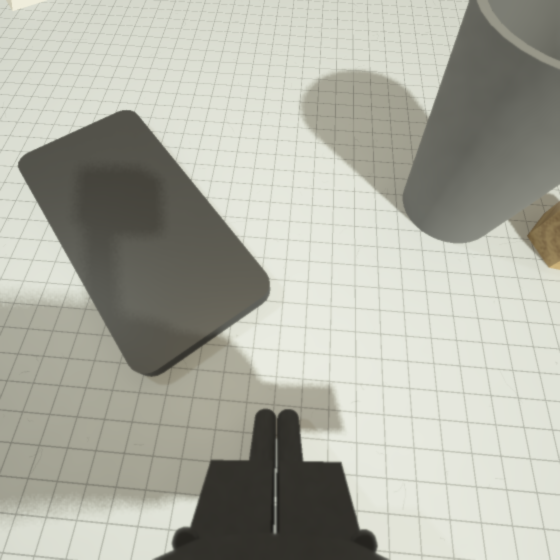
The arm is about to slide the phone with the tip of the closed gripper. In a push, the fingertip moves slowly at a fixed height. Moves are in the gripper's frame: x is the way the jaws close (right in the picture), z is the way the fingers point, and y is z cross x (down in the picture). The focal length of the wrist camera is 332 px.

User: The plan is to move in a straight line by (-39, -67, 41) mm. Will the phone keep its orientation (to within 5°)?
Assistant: No.

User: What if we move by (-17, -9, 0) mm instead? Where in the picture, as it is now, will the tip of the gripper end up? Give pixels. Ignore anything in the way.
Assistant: (237, 402)

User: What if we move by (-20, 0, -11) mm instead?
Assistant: (227, 436)

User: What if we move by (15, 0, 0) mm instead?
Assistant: (310, 423)
